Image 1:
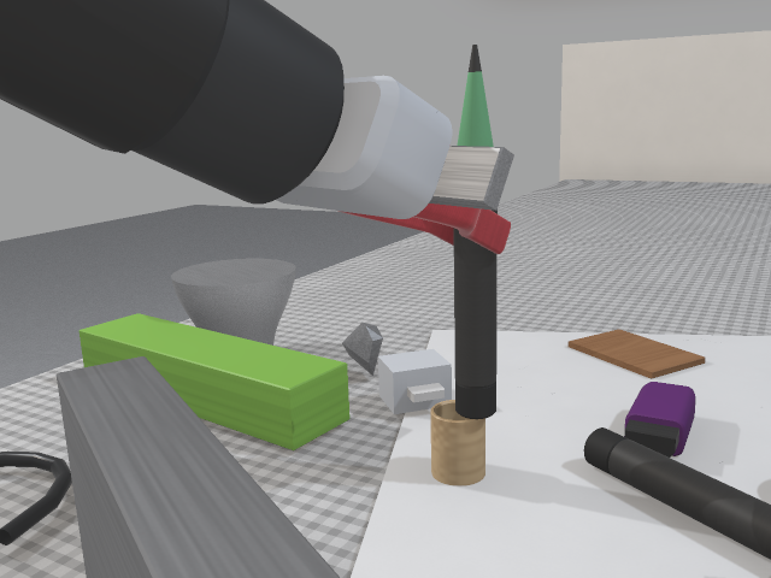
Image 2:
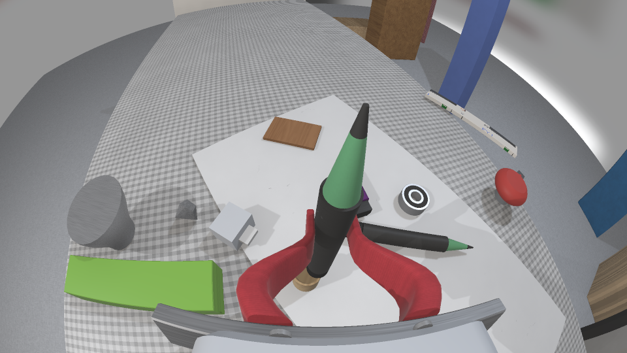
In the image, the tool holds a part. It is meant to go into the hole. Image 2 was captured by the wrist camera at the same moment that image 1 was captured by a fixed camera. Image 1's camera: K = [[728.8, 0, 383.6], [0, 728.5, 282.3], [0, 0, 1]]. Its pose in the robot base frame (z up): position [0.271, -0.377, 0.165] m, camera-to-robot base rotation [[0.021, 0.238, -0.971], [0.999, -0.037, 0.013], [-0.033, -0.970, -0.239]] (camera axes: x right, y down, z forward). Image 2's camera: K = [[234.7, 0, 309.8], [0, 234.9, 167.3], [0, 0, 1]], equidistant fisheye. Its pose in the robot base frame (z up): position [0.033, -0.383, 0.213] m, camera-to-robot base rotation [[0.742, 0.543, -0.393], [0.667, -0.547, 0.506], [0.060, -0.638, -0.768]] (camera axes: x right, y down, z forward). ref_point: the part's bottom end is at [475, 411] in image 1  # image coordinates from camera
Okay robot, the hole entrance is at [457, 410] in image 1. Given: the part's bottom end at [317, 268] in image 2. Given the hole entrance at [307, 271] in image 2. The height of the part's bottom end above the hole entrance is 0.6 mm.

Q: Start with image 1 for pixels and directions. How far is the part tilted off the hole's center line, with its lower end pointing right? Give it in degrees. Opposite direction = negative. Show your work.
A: Lower end at [475, 411]
50 mm back along its center line: [475, 284]
If it were straight, that would be at [475, 284]
The difference has a component of 0.0 px right
At about 2.76 px/mm, that's 0.0 / 2.76 = 0.0 mm
Its rear end leans asin(0.0 / 50) = 0° that way
=> 0
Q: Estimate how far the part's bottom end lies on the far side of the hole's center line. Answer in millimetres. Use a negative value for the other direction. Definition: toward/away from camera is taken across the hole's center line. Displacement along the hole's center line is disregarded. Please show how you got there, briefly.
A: Image 1: lower end at [475, 411], hole at [457, 410]
Image 2: lower end at [317, 268], hole at [307, 271]
Let g be the gap along the axis, d the offset away from image 1's camera, and s the offset to the right in image 1
s ≈ 6.9 mm
In image 1 it looks -0.6 mm out along the axis: 0.91 g + 0.4 d - 0.01 s = -0.6
In image 2 it looks 6.6 mm across the axis (right is positive): -0.78 d + 0.63 s = 6.6
Solving: g = 0.7 mm, d = -2.9 mm
=> -2.9
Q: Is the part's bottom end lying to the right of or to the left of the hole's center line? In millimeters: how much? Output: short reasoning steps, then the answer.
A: Lower end at [475, 411], hole at [457, 410]
Gap along the axis ≈ 0.6 mm
Pushed straight in, it lands at [475, 413]
Its miss has a component of 18.0 px right
Scale that way ≈ 2.62 px/mm
Offset = 18.0 / 2.62 = 6.9 mm
=> Right, 6.9 mm
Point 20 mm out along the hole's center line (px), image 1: [457, 361]
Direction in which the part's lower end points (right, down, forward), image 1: [0.03, 0.97, 0.24]
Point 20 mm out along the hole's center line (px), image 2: [308, 263]
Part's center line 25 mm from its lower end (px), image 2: [320, 257]
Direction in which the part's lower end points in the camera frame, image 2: [-0.06, 0.64, 0.77]
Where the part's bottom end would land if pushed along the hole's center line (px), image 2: [317, 268]
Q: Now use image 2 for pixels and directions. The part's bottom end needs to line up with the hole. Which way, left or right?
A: Left
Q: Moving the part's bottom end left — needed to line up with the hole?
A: Yes
